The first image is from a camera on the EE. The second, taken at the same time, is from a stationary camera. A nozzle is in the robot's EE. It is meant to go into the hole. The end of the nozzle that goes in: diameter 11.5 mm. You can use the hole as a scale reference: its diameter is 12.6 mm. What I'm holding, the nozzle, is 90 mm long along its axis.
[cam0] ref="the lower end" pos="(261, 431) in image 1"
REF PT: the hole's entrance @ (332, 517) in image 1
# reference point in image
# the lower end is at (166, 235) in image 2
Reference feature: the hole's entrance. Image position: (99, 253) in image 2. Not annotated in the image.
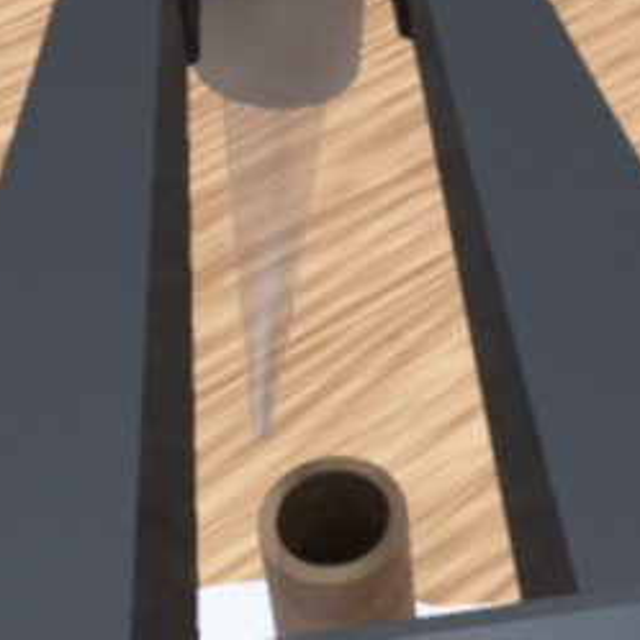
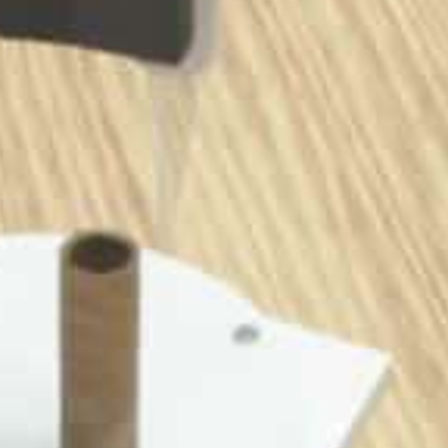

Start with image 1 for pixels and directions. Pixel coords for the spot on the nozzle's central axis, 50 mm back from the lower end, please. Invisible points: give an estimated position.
(276, 61)
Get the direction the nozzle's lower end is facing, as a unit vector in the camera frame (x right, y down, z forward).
[-0.07, 0.89, 0.45]
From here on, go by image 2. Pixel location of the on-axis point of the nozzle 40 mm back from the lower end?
(172, 86)
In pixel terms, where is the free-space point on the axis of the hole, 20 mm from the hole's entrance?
(100, 170)
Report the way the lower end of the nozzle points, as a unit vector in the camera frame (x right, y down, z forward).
[0.01, 0.76, 0.64]
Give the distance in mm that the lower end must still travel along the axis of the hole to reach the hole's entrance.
2 mm
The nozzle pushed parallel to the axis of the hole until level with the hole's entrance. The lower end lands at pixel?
(165, 244)
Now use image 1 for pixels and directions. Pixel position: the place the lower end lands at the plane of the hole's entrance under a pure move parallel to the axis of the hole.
(263, 444)
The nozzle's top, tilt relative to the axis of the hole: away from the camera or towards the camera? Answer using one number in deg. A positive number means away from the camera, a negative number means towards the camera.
3.1
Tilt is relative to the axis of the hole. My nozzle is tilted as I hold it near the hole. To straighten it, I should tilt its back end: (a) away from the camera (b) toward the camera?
b
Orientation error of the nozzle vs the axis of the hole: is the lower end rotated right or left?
left
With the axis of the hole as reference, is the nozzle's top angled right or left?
right
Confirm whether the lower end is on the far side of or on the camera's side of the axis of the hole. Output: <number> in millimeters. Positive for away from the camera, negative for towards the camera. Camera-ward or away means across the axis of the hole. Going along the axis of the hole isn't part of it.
12
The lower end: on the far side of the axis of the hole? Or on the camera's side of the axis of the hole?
far side
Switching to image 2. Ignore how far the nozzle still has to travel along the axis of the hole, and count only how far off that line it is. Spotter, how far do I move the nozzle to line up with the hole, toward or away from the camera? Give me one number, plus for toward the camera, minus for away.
+3 mm
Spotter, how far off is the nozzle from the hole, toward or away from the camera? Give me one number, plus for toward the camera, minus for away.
-3 mm
